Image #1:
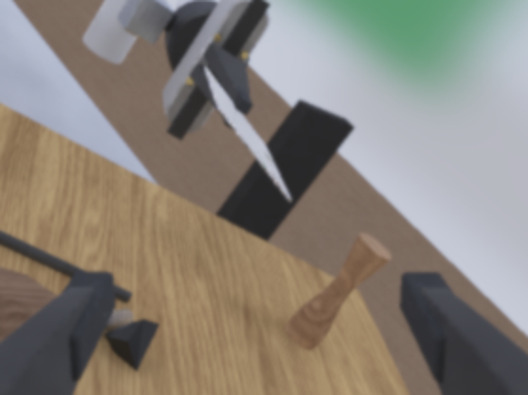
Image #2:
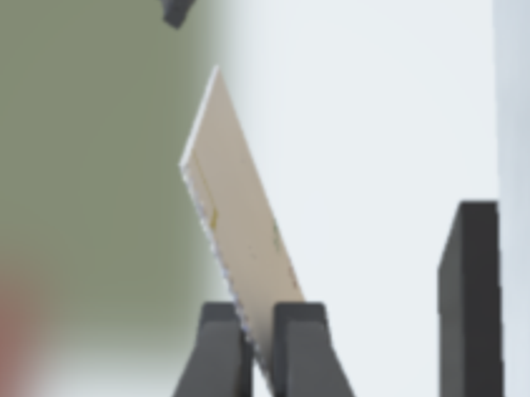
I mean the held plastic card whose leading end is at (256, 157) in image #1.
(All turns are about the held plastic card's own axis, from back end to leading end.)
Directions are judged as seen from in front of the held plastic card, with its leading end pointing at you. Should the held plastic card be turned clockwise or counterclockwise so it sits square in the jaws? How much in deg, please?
Counterclockwise, 19.9°
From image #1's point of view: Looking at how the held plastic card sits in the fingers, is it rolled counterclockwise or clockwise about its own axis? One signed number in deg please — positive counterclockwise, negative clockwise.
-19.9
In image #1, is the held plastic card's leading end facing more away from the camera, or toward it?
Toward
